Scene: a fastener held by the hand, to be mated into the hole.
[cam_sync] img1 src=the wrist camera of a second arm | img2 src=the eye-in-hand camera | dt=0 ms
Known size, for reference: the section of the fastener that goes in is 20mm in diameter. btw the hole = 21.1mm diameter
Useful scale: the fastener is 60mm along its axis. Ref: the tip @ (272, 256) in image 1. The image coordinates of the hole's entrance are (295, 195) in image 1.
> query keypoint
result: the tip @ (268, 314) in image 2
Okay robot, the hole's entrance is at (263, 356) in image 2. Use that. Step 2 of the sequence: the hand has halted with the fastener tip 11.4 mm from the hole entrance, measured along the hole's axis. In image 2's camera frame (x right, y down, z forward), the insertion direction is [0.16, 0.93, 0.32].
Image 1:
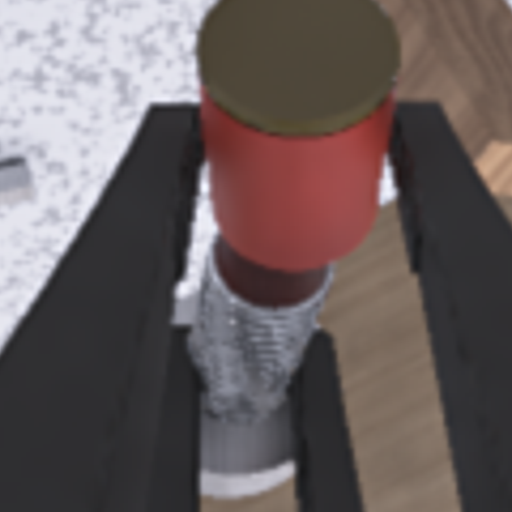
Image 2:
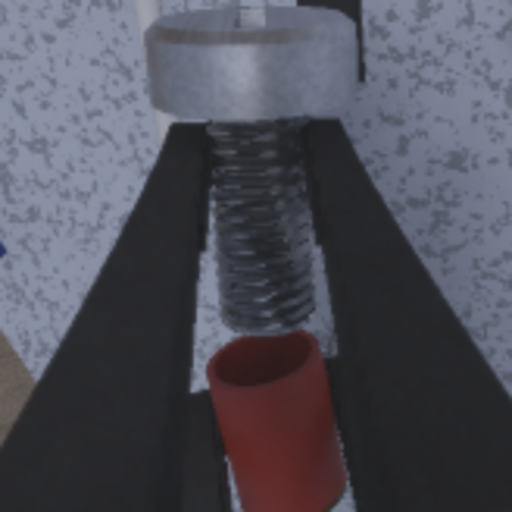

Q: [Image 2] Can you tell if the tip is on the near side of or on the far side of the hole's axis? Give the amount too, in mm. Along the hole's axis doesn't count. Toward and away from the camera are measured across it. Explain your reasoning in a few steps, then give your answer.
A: Image 2: tip at (268, 314), hole at (263, 356)
Image 1: tip at (272, 256), hole at (295, 195)
Let g be the gap along the axis, d the offset away from image 2's camera, and s the offset to the right in image 2
s ≈ 3.0 mm
In image 2 it looks 7.8 mm out along the axis: 0.87 g + 0.49 d = 7.8
In image 1 it looks 9.4 mm out along the axis: 0.52 g - 0.86 d - 0.03 s = 9.4
Solving: g = 11.3 mm, d = -4.2 mm
So: near side, 4.2 mm
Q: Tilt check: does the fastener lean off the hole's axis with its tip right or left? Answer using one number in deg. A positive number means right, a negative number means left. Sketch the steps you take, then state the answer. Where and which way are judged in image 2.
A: Tip at (268, 314)
50 mm back along its center line: (253, 70)
If it were straight, that would be at (213, 74)
The difference has a component of 39.7 px right
At about 5.49 px/mm, that's 39.7 / 5.49 = 7.2 mm
Its rear end leans asin(7.2 / 50) = 8° that way, so its tip points left
So: -8
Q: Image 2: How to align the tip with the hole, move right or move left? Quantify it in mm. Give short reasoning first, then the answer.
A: Tip at (268, 314), hole at (263, 356)
Gap along the axis ≈ 11.4 mm
Pushed straight in, it lands at (279, 363)
Its miss has a component of 14.6 px right
Scale that way ≈ 4.82 px/mm
Offset = 14.6 / 4.82 = 3.0 mm
So: left, 3.0 mm
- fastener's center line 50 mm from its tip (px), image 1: (234, 384)
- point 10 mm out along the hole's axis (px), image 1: (294, 228)
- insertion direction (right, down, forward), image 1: [0.11, -0.54, -0.84]
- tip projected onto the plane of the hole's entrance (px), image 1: (272, 219)
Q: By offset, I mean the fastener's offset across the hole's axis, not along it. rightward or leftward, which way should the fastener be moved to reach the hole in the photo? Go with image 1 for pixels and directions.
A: rightward
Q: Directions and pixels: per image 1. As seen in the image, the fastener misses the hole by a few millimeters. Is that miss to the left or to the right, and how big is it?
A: To the left, 3.2 mm
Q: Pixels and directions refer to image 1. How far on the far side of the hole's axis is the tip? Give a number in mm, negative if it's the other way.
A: -4.1
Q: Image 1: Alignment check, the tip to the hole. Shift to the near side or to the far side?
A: far side
